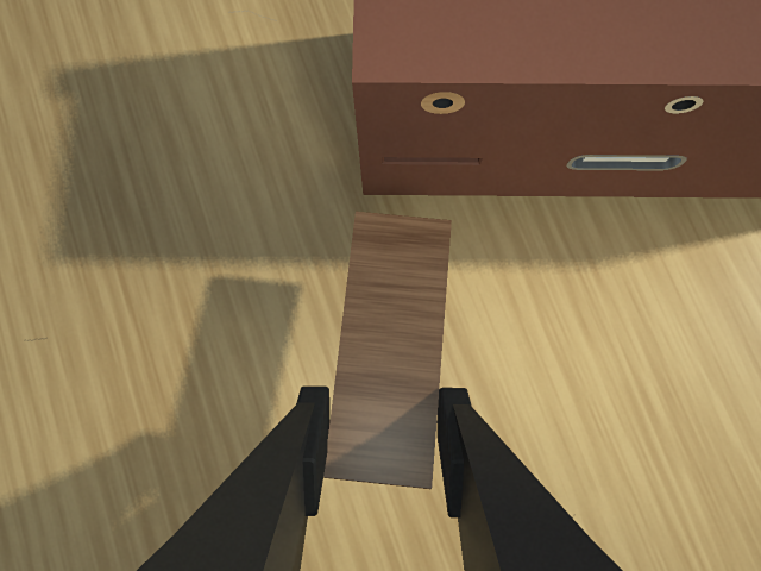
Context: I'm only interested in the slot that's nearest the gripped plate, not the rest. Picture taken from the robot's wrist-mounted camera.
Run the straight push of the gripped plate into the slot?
No. Tilt the gripped plate's rear end 5 degrees right and 5 degrees farther from the camera, pivoting on its tip. Shift the gripped plate 7.0 mm right. Then slide it straight in.

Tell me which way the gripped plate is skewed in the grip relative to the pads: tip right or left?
right

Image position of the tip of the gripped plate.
(403, 217)

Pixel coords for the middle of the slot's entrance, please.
(431, 161)

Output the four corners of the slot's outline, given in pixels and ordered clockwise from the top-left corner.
(383, 158), (480, 158), (478, 164), (383, 163)

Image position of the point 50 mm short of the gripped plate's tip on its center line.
(383, 423)

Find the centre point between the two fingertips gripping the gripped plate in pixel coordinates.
(383, 411)

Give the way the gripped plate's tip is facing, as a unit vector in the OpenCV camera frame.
[0.10, -0.96, 0.27]

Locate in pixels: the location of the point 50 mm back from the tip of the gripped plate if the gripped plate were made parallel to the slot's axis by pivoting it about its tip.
(402, 425)

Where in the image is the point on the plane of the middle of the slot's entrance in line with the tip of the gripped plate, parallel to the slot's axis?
(403, 161)
